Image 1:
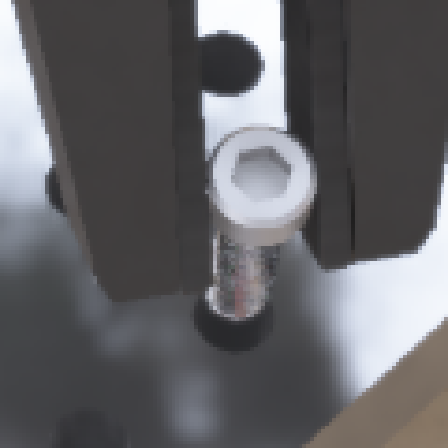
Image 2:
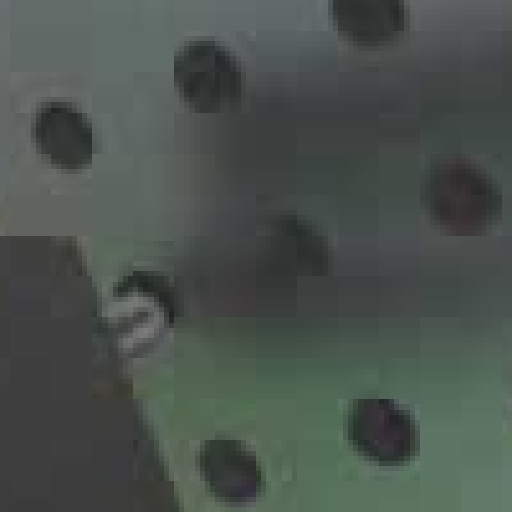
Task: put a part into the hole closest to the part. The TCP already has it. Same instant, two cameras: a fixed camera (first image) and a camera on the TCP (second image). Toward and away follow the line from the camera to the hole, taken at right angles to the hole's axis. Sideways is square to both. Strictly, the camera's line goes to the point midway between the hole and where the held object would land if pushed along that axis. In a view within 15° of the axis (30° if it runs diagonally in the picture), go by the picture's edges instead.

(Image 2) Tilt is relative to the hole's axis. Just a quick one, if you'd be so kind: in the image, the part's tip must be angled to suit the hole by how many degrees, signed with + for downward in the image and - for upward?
-8°
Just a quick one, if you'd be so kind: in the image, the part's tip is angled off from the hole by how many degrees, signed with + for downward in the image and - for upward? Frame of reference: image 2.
+8°
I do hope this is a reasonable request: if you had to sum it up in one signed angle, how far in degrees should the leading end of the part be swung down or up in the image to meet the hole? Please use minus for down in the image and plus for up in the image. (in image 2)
+8°
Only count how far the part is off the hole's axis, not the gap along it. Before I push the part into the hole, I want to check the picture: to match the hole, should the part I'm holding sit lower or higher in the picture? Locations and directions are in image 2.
higher
